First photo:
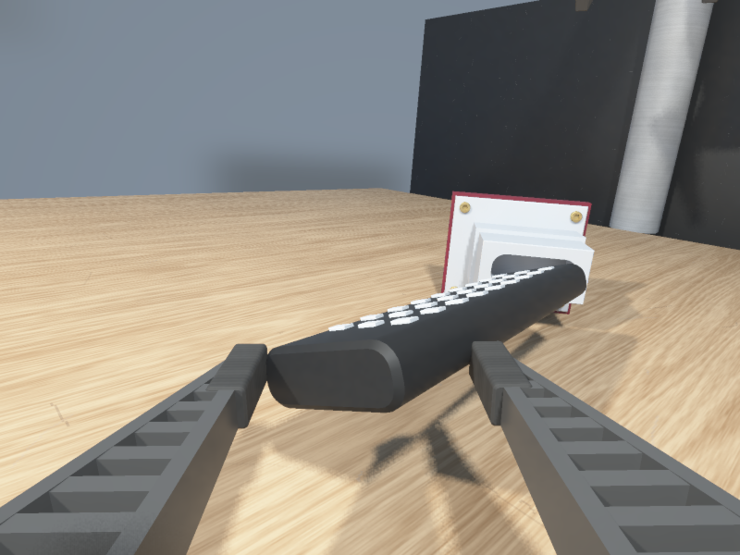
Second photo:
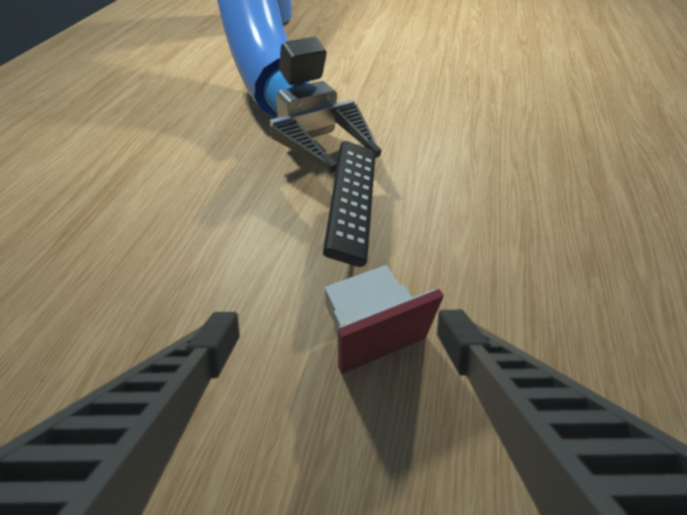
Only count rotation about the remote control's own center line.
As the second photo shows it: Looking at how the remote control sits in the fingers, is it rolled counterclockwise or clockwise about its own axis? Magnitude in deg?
clockwise, 13 deg
